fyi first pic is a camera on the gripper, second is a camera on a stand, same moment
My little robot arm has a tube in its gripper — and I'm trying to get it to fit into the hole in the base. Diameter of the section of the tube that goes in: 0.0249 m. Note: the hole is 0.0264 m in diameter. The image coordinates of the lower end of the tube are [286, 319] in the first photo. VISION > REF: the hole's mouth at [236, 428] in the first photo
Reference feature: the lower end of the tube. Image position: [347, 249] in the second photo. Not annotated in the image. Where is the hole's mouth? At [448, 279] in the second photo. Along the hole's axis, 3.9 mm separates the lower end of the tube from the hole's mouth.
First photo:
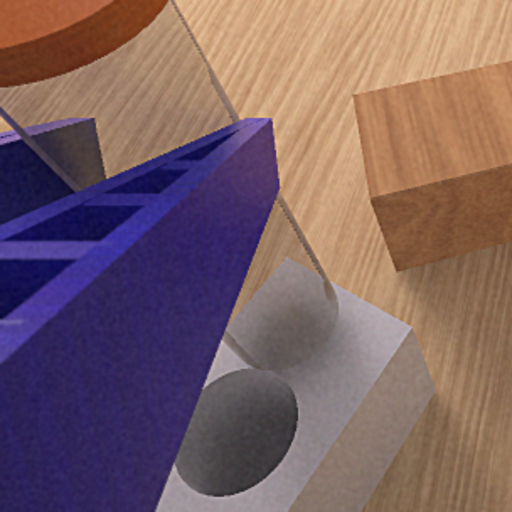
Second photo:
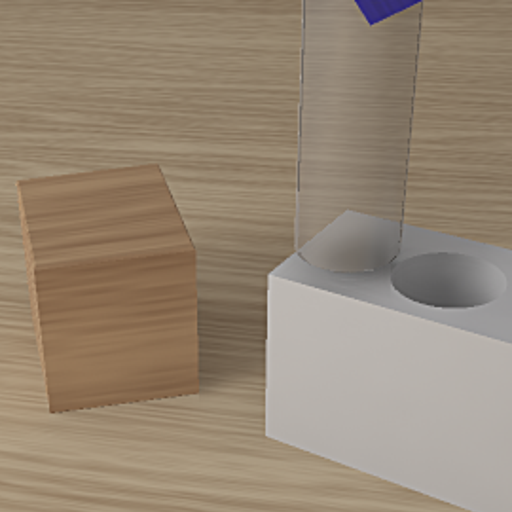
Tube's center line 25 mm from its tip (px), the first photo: [250, 271]
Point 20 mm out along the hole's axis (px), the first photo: [200, 401]
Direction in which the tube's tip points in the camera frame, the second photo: [0.07, 0.79, 0.60]
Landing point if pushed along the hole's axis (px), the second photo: [346, 264]
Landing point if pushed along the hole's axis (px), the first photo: [291, 325]

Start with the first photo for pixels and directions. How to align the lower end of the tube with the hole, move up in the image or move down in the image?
Down

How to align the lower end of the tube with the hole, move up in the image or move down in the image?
Down

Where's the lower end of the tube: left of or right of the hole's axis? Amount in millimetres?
6.4 mm right

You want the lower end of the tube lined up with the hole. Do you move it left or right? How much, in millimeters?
6.4 mm left
